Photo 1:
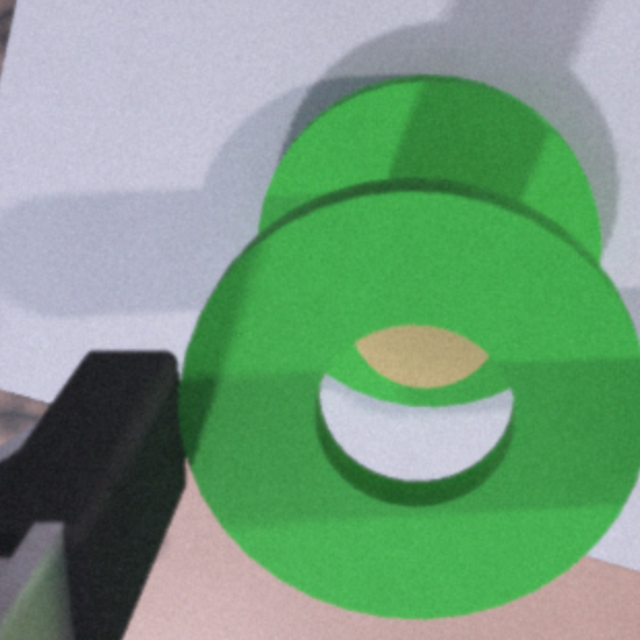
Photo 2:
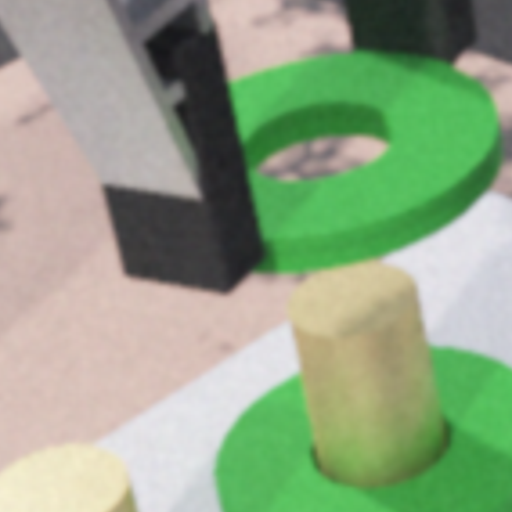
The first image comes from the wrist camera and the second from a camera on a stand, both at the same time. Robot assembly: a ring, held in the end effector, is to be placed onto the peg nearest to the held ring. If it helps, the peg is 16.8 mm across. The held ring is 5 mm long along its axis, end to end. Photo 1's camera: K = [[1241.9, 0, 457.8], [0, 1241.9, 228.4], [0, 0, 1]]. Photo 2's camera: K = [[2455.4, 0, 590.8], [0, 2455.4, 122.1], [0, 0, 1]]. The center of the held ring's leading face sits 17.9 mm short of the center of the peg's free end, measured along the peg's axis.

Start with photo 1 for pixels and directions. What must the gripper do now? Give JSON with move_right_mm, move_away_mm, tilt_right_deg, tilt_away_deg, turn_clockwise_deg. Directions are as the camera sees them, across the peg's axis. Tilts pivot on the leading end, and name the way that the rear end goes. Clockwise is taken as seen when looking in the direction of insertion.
{"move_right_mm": 0.3, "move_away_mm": -0.7, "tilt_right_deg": 0, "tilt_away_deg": 0, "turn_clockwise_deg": 0}
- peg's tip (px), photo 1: [425, 318]
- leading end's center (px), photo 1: [416, 394]
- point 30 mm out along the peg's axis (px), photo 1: [416, 447]
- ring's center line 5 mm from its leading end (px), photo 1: [415, 418]
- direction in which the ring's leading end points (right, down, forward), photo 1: [0.00, -0.31, 0.95]
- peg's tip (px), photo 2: [352, 298]
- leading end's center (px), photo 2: [325, 175]
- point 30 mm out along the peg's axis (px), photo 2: [311, 92]
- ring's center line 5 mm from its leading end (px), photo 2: [318, 140]
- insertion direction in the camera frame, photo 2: [0.12, 0.86, 0.49]
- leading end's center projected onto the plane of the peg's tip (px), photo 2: [349, 296]
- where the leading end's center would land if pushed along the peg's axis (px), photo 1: [421, 324]
